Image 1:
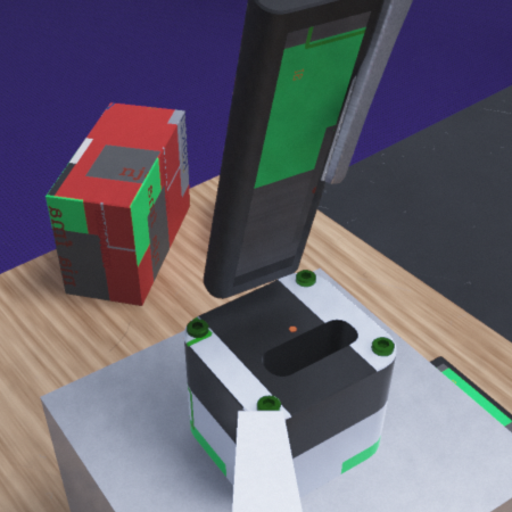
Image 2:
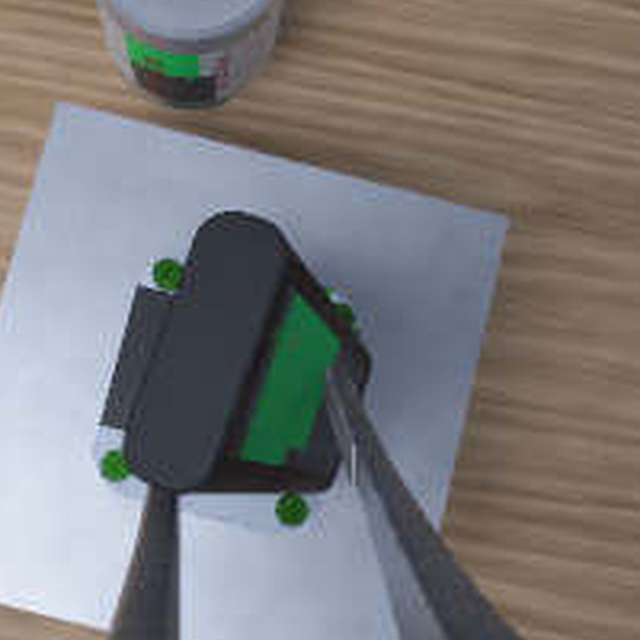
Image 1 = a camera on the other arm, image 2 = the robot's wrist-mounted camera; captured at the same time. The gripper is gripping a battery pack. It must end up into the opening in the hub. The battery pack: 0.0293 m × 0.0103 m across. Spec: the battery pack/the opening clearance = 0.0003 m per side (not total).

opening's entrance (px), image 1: (310, 347)
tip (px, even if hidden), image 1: (251, 273)
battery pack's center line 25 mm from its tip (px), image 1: (265, 216)
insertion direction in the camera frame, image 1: [0.03, 0.71, 0.71]
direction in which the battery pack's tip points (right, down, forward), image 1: [-0.10, 0.52, 0.85]
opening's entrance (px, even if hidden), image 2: (196, 400)
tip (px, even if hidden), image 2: (327, 415)
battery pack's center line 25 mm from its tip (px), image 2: (307, 404)
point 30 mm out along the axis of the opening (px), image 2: (195, 398)
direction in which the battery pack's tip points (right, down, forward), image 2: [0.21, 0.20, 0.96]
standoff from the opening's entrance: 11 mm
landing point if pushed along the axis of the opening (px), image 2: (320, 415)
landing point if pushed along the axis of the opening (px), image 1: (251, 302)
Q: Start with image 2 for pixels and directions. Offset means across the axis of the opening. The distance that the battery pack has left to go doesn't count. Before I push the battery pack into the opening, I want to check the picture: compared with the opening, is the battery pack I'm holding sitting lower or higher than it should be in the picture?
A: lower
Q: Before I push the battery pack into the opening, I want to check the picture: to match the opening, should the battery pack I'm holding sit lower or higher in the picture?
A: higher
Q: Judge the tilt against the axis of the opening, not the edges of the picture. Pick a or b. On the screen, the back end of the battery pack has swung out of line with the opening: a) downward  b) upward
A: b
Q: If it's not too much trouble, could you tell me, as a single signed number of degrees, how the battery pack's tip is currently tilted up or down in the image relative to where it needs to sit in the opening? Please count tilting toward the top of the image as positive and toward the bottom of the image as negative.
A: -4.6°
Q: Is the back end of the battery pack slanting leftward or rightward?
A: It slants leftward.
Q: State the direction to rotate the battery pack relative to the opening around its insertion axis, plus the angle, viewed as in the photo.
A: counterclockwise, 4.8°
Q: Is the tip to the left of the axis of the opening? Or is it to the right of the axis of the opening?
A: right
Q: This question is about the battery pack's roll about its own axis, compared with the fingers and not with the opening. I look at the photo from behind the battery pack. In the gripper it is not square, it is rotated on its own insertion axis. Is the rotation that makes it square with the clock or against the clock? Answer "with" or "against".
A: against
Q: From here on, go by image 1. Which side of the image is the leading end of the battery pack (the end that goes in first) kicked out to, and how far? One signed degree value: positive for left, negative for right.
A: 8.6°
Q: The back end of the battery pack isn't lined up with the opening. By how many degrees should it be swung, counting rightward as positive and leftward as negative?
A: -8.6°
